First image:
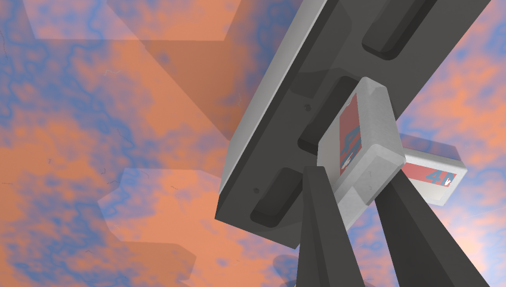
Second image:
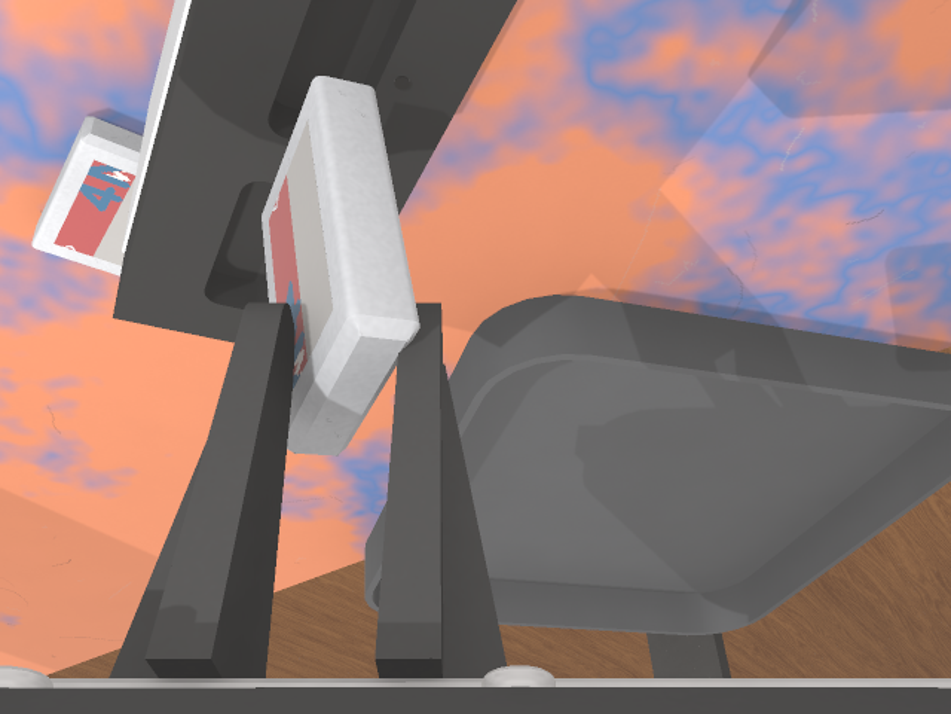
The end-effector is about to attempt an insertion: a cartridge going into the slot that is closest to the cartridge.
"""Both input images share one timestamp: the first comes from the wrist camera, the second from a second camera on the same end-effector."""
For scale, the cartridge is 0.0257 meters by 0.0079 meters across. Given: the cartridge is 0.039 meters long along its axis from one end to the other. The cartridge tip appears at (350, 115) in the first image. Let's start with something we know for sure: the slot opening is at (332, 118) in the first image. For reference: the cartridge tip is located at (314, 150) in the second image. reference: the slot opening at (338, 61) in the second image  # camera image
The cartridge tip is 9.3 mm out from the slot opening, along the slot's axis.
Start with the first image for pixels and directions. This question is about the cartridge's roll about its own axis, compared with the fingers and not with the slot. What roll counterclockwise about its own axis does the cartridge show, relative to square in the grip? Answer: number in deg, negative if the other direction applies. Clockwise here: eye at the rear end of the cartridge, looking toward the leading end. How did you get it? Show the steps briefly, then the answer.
Across its leading end, its midline runs from (342, 111) to (358, 119)
Square in the fingers, that would run from (341, 115) to (359, 116)
So it's rolled about 24° clockwise
Final answer: -24
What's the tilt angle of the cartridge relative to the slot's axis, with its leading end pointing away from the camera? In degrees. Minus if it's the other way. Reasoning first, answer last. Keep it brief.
If it were straight, the cartridge would be seen about 31° from end-on
It's seen about 27° from end-on
Its rear end leans 31 - 27 = 4° towards the camera, so its leading end points away from the camera
Final answer: 4
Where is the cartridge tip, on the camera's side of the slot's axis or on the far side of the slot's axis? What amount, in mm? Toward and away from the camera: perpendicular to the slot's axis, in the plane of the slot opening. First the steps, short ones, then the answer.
The first image: leading end at (350, 115), slot at (332, 118)
The second image: leading end at (314, 150), slot at (338, 61)
Let g be the gap along the axis, d the offset away from the first image's camera, and s the offset to the right in the first image
s ≈ 5.6 mm
In the first image it looks 0.2 mm out along the axis: 0.5 g + 0.86 d - 0.04 s = 0.2
In the second image it looks 11.1 mm out along the axis: 0.61 g - 0.71 d + 0.35 s = 11.1
Solving: g = 9.3 mm, d = -4.9 mm
Final answer: 4.9 mm to the camera's side
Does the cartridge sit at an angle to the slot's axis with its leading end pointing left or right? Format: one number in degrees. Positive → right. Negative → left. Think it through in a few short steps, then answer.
Leading end at (350, 115)
30 mm back along its center line: (354, 175)
If it were straight, that would be at (369, 179)
The difference has a component of 13.5 px left
At about 4.49 px/mm, that's 13.5 / 4.49 = 3.0 mm
Its rear end leans asin(3.0 / 30) = 6° that way, so its leading end points right
Final answer: 6
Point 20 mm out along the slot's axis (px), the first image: (339, 154)
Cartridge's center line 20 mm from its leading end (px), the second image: (330, 268)
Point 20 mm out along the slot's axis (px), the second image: (336, 169)
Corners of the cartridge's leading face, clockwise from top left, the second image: (320, 76), (362, 85), (308, 214), (270, 208)
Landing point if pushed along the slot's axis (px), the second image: (315, 102)
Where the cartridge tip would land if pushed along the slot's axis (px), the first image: (346, 101)
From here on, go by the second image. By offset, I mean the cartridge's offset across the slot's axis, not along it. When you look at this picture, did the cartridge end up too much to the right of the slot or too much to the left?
left
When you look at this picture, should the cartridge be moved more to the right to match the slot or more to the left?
right
